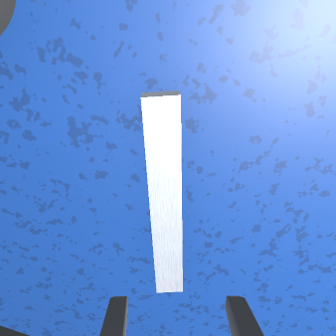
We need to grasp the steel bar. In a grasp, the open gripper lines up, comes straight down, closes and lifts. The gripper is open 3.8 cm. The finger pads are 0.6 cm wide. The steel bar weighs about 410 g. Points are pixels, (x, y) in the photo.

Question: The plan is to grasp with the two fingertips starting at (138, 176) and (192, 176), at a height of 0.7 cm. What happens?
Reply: It's held firmly, and lifts cleanly.
